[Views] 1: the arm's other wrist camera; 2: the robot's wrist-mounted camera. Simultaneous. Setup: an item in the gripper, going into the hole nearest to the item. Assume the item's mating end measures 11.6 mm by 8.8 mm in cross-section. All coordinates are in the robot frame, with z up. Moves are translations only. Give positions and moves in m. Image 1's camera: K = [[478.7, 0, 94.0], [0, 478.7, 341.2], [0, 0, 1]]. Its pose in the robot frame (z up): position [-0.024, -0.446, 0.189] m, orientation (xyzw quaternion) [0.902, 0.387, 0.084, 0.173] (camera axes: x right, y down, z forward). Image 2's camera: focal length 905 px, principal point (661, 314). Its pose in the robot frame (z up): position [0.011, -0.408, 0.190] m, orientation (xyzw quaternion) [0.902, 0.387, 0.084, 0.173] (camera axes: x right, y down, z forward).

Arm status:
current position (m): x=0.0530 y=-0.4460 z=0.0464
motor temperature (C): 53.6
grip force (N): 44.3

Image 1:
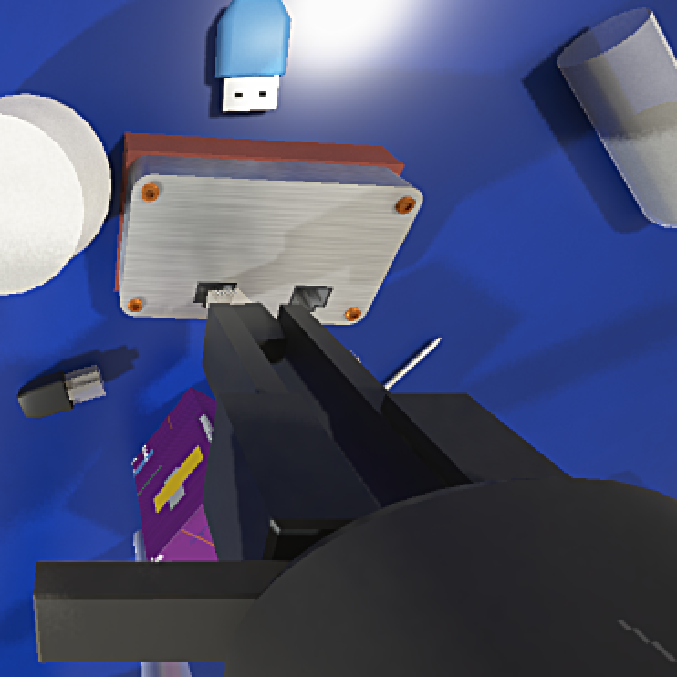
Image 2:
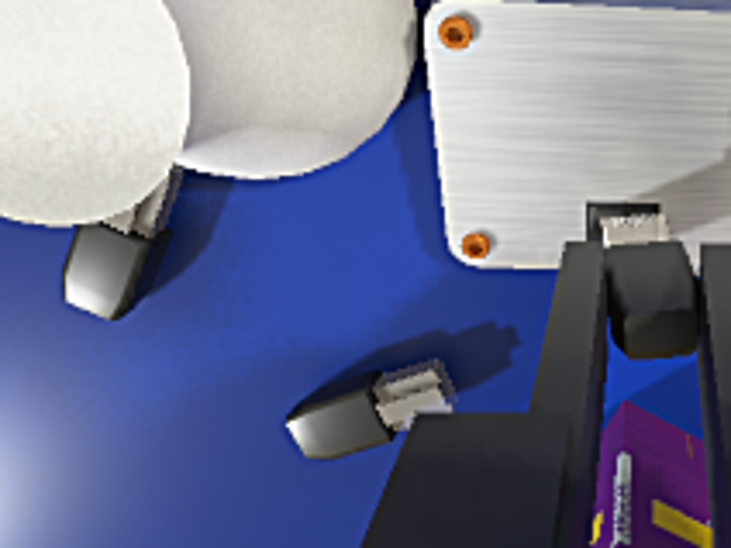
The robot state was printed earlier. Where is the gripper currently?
x=0.0530 y=-0.4460 z=0.0464
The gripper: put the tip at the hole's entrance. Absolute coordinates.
x=0.0509 y=-0.4468 z=0.0437
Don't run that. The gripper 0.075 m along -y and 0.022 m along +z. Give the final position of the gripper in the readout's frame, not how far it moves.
x=0.0530 y=-0.5210 z=0.0684
